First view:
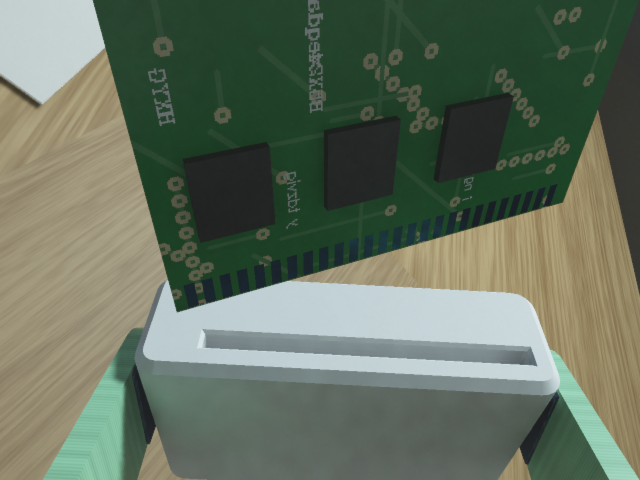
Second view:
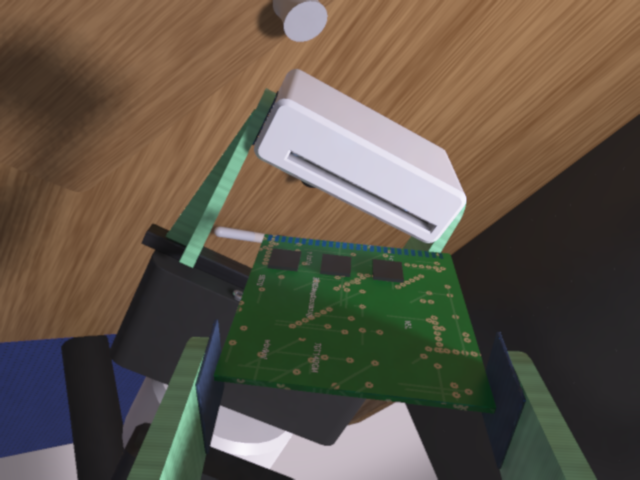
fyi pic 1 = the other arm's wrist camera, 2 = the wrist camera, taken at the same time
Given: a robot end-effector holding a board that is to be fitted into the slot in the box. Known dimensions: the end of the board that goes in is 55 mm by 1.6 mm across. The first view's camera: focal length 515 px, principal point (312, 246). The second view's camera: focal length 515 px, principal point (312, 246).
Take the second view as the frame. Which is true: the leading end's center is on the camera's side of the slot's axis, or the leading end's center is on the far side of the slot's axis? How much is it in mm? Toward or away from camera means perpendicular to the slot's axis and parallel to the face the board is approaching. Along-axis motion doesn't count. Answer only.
4 mm to the far side

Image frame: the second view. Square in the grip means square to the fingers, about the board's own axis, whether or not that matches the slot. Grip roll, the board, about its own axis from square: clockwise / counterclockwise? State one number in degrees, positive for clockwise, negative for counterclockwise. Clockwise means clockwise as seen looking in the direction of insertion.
+3

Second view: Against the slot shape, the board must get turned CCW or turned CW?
CW

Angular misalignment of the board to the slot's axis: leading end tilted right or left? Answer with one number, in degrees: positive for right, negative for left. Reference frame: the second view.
+2

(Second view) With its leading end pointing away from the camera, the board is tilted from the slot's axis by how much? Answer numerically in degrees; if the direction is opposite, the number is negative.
+3

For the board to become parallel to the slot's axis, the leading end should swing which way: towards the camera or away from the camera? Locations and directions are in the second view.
towards
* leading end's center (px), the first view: (389, 248)
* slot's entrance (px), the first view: (366, 347)
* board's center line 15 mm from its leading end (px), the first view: (400, 145)
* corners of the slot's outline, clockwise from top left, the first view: (204, 331), (528, 349), (533, 363), (201, 345)
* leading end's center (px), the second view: (356, 245)
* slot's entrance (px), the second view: (362, 193)
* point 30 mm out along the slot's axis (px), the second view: (365, 239)
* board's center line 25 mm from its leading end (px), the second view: (355, 292)
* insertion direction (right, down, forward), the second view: [0.05, -0.52, 0.85]
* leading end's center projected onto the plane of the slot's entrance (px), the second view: (354, 203)
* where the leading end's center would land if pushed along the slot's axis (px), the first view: (365, 370)
